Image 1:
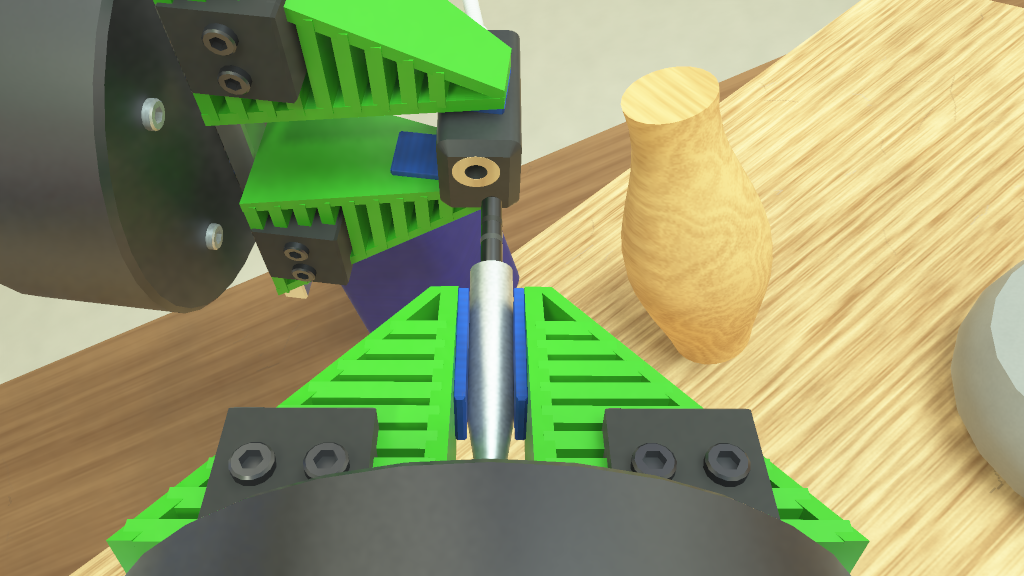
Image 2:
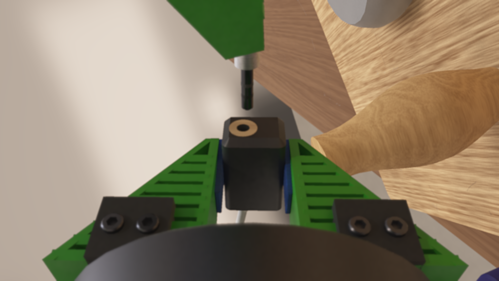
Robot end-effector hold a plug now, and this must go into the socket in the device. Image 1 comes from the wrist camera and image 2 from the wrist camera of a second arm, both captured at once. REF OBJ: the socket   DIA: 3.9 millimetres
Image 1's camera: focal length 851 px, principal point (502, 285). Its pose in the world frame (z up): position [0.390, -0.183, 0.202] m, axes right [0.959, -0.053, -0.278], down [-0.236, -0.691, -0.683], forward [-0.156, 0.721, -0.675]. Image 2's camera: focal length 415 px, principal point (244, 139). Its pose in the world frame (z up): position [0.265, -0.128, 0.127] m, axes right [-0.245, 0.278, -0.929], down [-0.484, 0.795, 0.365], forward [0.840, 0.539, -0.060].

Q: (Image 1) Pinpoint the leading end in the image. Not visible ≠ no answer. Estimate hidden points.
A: (491, 200)
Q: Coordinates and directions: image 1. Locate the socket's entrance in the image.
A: (476, 172)
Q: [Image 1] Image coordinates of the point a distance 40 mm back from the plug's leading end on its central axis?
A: (490, 425)
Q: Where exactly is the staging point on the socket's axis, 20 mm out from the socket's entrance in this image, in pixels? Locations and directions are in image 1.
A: (474, 272)
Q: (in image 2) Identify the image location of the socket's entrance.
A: (243, 127)
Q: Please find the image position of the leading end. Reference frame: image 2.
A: (247, 108)
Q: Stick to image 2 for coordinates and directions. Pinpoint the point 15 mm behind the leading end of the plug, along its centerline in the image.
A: (247, 60)
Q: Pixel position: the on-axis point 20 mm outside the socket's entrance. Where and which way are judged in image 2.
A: (242, 65)
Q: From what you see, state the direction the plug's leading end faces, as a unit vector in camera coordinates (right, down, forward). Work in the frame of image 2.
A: [0.01, 0.80, 0.61]
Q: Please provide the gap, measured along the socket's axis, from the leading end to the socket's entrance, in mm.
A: 5.1 mm
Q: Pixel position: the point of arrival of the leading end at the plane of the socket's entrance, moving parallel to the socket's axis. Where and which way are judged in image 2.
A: (247, 122)
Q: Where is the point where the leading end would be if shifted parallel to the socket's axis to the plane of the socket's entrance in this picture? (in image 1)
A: (491, 176)
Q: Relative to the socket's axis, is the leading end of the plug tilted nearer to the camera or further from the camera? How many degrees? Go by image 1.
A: 0 deg
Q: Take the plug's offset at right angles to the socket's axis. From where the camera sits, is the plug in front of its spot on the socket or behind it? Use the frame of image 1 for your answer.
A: behind
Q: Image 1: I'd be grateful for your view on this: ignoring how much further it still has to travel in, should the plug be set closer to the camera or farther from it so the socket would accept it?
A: closer
